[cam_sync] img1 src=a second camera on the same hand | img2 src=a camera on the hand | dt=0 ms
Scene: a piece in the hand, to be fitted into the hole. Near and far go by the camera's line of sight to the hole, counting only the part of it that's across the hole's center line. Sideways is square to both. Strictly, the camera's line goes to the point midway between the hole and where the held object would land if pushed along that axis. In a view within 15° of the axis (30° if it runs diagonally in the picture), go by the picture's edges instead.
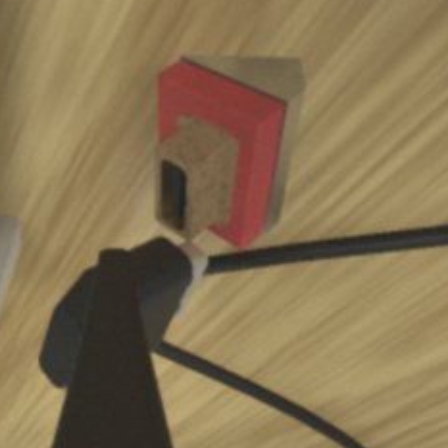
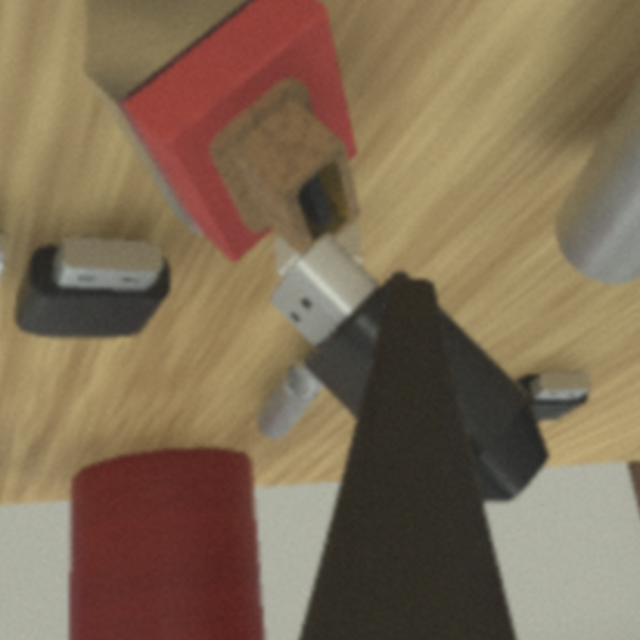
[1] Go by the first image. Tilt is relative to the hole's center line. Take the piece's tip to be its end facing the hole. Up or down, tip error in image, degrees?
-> Down 10°

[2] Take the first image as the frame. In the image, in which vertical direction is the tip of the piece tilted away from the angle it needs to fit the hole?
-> Down

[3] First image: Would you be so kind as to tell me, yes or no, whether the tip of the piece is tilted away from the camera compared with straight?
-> Yes

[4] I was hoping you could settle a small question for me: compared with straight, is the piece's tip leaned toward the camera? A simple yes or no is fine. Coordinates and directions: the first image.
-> No

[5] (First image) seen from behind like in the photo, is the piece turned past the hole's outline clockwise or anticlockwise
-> clockwise

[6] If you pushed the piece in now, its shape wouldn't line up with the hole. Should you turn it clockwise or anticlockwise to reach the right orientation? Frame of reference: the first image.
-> Turn it anticlockwise.

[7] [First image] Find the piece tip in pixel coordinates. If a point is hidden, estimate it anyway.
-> (184, 278)

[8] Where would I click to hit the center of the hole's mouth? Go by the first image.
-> (173, 196)

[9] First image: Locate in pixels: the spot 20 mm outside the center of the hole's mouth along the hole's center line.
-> (96, 258)

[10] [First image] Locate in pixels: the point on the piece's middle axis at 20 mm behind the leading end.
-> (107, 321)

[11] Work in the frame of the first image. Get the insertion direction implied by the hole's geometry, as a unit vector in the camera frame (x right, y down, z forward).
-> [0.70, -0.52, 0.49]

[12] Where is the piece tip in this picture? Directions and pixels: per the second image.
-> (296, 267)

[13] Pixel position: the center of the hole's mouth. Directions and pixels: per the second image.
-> (325, 206)

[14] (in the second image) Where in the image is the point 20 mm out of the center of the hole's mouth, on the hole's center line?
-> (449, 318)

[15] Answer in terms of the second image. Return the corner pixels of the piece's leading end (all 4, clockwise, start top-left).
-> (288, 267), (330, 227), (303, 267), (266, 302)

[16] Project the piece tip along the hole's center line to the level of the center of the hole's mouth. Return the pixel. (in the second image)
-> (249, 223)

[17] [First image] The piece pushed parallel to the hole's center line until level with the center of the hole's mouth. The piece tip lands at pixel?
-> (209, 255)

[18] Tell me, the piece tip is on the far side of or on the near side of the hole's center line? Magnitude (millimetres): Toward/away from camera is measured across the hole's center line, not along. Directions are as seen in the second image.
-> near side, 11.3 mm
